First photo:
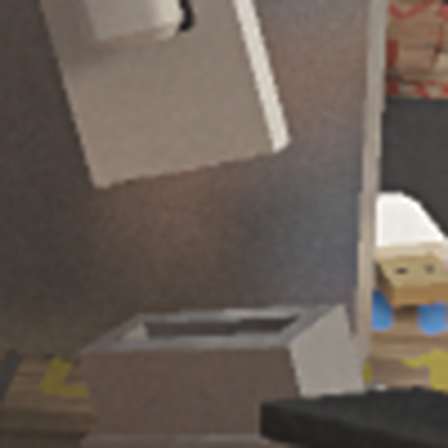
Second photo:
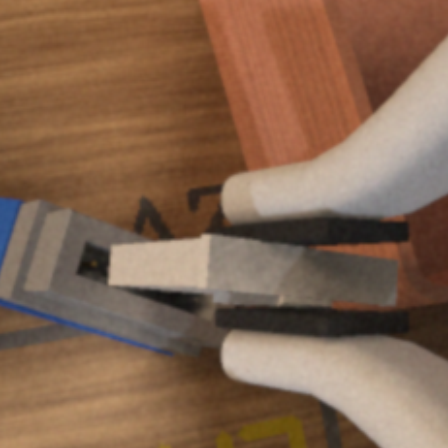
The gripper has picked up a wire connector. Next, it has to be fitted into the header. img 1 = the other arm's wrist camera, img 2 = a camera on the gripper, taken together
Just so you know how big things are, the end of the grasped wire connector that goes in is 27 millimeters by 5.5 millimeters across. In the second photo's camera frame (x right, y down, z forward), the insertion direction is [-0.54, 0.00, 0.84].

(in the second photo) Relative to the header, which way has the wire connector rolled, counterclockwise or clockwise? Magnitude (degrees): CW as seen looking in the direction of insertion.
13° counterclockwise
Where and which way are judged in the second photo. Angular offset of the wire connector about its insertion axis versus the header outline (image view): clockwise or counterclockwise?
counterclockwise
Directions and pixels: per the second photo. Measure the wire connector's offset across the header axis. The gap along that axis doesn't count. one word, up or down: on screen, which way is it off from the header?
up
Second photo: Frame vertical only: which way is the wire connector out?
Toward the top
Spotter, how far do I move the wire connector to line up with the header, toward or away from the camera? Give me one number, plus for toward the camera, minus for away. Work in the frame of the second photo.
-4 mm
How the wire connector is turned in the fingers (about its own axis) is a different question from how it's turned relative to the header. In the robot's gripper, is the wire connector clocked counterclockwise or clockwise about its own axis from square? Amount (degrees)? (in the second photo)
5° clockwise
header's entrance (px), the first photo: (208,328)
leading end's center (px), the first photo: (191,165)
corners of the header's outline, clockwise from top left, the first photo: (118,339), (143,323), (301,316), (278,333)
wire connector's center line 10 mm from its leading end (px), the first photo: (171,94)
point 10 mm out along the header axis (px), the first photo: (190,260)
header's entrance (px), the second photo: (150,282)
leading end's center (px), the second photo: (192,273)
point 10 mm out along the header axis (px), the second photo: (176,282)
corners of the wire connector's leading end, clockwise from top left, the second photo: (110,245), (268,264), (265,299), (107,284)
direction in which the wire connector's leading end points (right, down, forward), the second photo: [-0.56, 0.00, 0.83]
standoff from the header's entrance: 23 mm
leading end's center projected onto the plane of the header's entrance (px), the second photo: (129,274)
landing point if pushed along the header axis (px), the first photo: (233,327)
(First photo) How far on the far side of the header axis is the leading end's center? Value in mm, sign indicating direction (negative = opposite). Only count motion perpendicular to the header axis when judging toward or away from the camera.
-3
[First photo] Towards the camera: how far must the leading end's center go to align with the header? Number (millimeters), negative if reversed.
-3
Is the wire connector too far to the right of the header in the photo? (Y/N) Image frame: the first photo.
Y
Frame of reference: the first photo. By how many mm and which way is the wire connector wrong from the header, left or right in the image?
3 mm right
